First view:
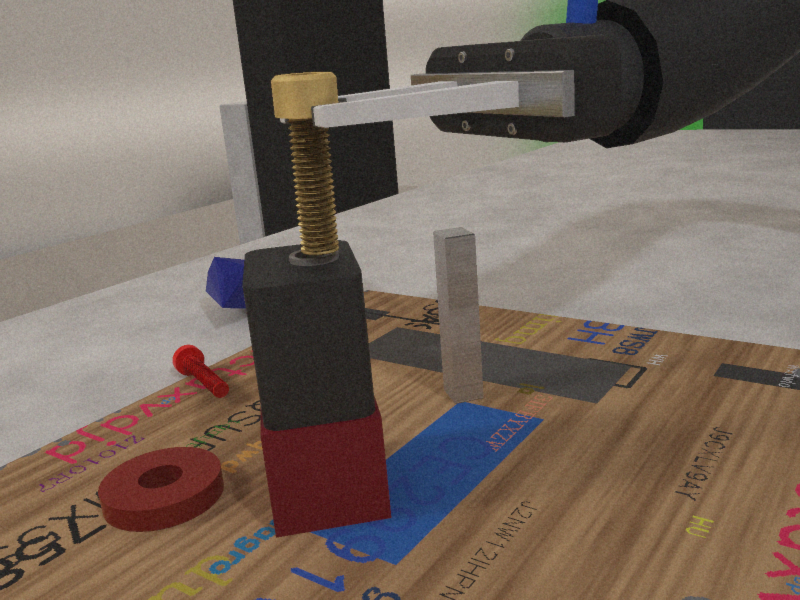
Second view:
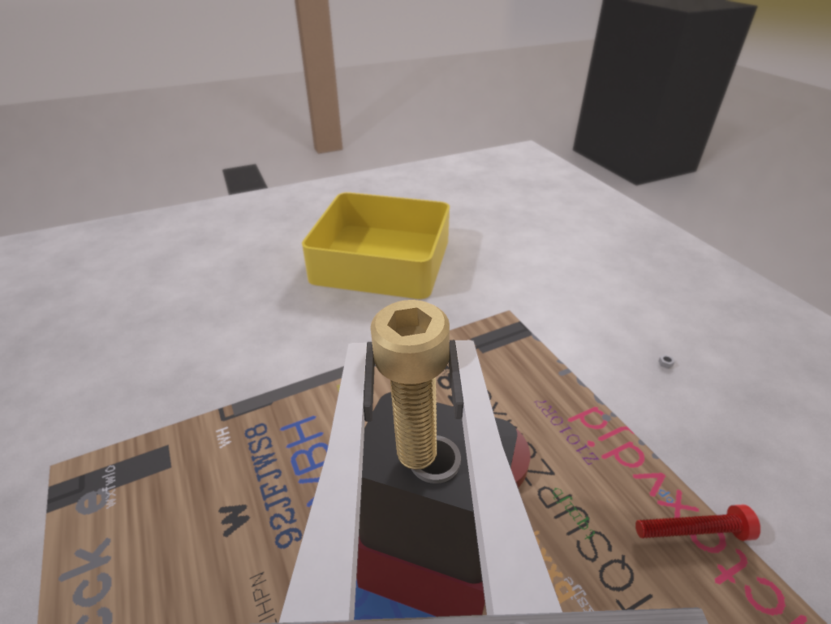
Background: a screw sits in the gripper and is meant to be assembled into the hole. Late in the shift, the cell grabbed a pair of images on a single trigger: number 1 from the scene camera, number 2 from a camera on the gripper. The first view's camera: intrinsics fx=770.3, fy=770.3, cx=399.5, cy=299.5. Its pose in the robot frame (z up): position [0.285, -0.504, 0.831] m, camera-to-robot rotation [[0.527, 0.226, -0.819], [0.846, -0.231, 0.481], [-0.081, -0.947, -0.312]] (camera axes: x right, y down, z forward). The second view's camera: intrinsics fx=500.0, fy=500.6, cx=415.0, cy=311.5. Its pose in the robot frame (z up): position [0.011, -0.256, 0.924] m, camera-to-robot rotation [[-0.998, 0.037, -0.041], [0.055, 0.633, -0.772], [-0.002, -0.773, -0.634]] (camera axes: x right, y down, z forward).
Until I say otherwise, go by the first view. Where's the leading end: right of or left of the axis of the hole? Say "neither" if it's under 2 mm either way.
right

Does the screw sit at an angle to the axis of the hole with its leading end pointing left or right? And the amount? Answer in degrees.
left, 1.1°

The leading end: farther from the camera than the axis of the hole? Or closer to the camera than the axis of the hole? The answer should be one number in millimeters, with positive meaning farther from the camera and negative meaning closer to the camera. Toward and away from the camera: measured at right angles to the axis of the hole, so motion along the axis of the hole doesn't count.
-7

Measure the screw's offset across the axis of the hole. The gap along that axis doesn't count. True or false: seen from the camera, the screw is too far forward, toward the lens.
True

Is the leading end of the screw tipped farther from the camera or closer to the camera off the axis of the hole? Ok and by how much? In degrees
farther, 1.5°

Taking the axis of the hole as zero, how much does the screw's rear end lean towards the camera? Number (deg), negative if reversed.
1.5
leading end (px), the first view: (320,250)
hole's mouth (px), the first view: (313,253)
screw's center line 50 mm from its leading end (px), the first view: (308,126)
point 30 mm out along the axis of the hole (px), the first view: (305,182)
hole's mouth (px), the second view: (435,456)
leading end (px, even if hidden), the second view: (416,453)
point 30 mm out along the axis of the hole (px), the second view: (436,408)
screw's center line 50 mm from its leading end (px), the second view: (412,365)
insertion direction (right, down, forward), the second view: [0.00, 0.77, 0.63]
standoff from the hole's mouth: 3 mm
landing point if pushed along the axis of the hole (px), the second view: (416,457)
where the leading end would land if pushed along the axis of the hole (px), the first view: (321,256)

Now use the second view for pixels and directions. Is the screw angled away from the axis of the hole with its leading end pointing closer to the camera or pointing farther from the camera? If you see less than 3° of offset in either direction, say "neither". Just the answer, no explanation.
neither
